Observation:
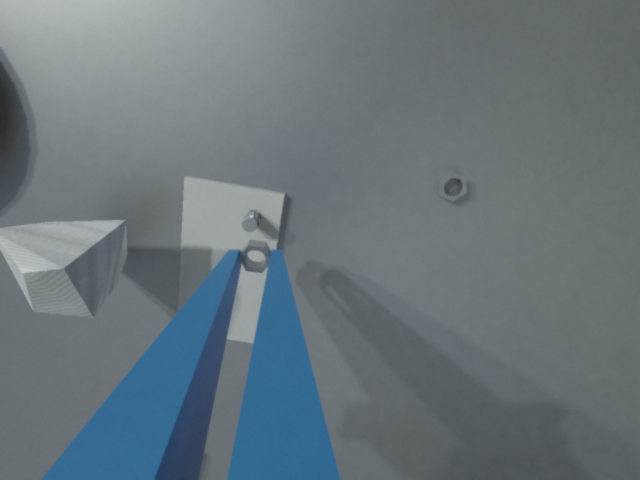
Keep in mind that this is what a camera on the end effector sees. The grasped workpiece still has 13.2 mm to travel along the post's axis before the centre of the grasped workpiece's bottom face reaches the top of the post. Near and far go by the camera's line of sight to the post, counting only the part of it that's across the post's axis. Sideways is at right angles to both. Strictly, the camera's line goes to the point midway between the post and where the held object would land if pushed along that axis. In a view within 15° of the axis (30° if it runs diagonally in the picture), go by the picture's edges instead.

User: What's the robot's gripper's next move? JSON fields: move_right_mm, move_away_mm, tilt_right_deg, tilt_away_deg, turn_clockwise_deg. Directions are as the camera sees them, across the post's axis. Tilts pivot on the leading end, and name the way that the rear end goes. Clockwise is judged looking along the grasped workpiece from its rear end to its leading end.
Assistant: {"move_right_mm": -6.5, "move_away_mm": -2.9, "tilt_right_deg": -3, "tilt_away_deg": 0, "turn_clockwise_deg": 0}
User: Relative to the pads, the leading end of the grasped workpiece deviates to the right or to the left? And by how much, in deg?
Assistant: 0 degrees
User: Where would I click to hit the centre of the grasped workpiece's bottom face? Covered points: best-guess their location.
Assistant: [257, 252]
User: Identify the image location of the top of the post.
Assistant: [249, 225]
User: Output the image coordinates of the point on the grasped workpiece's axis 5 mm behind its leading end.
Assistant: [255, 259]
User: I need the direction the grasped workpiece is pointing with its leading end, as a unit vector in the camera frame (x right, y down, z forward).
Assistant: [0.00, -0.41, 0.91]
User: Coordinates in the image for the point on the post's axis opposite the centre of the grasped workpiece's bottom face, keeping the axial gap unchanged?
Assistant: [242, 238]
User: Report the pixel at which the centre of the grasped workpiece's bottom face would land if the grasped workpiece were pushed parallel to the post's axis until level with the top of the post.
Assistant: [262, 238]
